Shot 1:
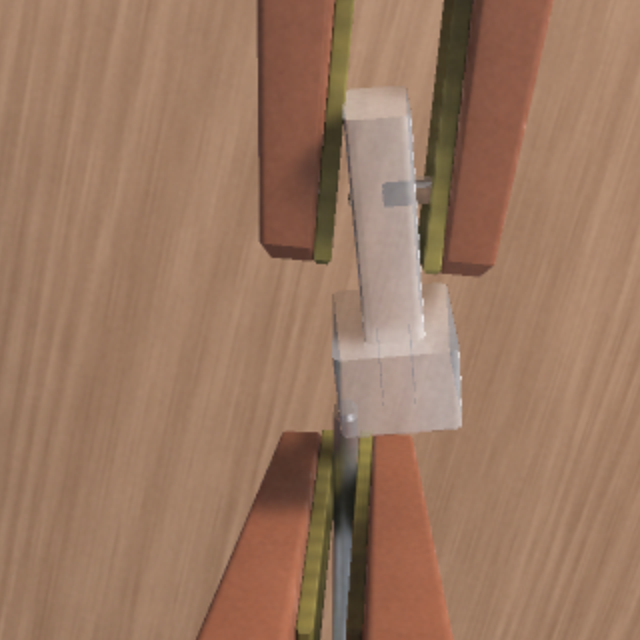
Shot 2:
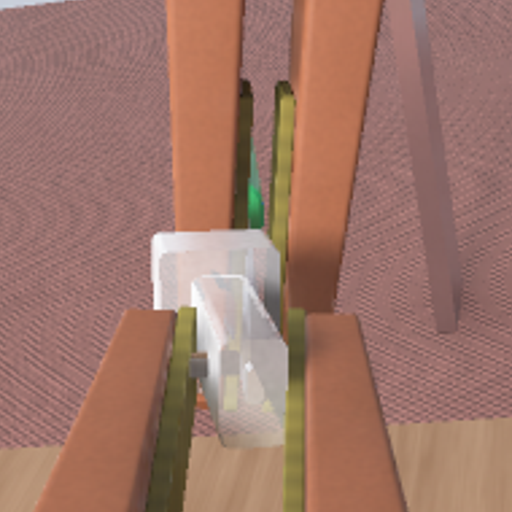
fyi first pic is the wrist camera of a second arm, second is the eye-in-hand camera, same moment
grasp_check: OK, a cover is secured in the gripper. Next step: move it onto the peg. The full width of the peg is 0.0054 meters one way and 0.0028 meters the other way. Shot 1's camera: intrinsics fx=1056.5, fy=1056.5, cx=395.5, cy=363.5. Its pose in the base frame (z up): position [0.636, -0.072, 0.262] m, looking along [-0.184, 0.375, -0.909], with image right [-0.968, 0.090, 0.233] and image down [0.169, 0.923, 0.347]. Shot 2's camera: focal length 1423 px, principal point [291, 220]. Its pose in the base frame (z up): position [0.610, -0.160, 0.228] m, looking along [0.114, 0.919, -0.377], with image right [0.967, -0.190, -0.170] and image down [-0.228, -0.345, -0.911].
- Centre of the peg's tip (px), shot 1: [345, 407]
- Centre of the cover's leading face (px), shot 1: [398, 395]
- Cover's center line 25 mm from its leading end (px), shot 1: [379, 150]
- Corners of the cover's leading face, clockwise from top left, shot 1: [341, 364], [449, 355], [463, 430], [341, 440]
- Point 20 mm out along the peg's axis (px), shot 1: [347, 234]
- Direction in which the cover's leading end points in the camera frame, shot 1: [0.07, 0.86, 0.50]
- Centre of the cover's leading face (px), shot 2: [209, 298]
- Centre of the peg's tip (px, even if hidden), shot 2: [256, 385]
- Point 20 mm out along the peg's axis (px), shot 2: [266, 479]
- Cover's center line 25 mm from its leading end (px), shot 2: [246, 377]
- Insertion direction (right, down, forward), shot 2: [-0.07, -0.34, 0.94]
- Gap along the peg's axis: 7.5 mm
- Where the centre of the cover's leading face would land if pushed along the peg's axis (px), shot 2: [208, 271]
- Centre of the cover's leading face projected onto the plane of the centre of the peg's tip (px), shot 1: [396, 463]
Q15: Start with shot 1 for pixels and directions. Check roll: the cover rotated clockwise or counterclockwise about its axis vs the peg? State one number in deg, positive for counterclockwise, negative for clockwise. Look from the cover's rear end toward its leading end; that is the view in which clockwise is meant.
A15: 0
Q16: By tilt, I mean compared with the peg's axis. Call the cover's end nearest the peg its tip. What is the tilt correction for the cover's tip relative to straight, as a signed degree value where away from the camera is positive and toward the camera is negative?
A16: -8°
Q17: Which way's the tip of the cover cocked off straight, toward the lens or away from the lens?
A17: Away
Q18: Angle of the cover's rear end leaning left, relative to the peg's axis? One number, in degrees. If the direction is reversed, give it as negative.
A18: +6
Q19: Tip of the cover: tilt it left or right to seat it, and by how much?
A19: Left by 6°
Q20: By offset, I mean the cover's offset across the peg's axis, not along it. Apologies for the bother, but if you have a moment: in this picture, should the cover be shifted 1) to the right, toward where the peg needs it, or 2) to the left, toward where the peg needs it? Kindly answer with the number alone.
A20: 2
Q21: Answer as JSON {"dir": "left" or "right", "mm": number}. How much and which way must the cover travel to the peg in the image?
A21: {"dir": "left", "mm": 5.5}
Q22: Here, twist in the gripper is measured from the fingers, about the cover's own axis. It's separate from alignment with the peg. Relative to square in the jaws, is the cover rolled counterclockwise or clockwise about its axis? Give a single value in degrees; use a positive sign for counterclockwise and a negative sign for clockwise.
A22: +1
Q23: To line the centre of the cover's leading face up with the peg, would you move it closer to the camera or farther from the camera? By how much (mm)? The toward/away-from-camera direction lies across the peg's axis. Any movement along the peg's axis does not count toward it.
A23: Farther, 13.3 mm
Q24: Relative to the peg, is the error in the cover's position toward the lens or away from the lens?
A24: Toward the lens
